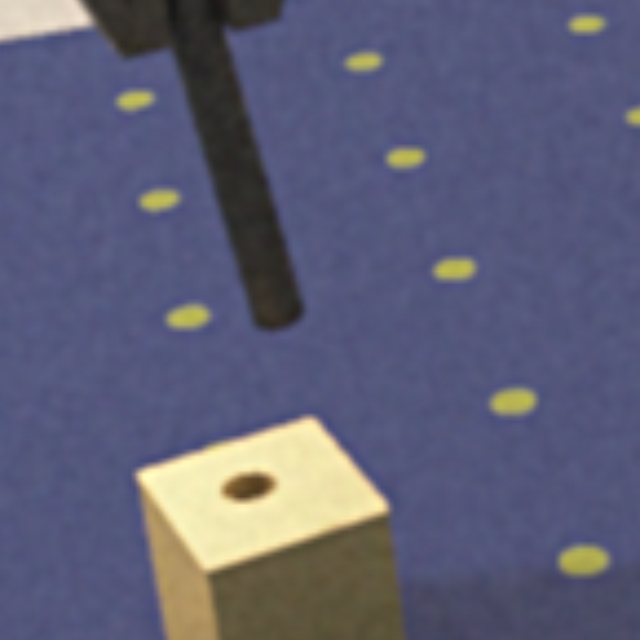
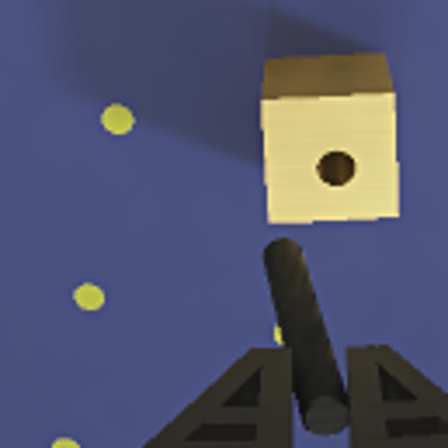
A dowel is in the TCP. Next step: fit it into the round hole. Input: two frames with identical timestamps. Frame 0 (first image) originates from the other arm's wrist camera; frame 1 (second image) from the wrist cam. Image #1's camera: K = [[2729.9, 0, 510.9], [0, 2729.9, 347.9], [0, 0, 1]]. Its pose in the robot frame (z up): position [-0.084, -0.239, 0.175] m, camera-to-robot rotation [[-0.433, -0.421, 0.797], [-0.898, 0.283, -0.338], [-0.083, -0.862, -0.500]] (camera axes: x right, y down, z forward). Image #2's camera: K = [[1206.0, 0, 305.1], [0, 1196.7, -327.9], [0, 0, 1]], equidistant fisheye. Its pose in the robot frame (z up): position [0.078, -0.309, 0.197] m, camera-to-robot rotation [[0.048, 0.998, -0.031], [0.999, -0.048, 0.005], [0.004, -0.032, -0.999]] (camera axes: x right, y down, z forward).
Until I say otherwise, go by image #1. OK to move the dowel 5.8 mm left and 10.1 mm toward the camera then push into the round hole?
No. Swing the dowel's back end 7° right, pivoting on its tip. Then make that move, and push it straight in.
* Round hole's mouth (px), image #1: (248, 486)
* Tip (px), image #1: (280, 318)
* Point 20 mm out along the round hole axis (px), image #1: (222, 320)
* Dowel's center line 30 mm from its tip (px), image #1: (206, 68)
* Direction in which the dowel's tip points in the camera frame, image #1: [0.20, 0.82, 0.54]
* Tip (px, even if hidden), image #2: (282, 254)
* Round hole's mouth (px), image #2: (336, 168)
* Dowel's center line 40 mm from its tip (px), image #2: (321, 398)
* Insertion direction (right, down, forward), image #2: [0.00, 0.03, 1.00]
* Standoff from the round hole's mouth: 13.6 mm
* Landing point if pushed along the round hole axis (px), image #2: (283, 217)
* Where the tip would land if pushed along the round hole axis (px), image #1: (295, 428)

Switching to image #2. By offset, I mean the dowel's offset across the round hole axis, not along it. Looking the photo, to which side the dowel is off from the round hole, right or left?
Left

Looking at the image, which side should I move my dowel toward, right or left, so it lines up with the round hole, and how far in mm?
Right, 8.2 mm
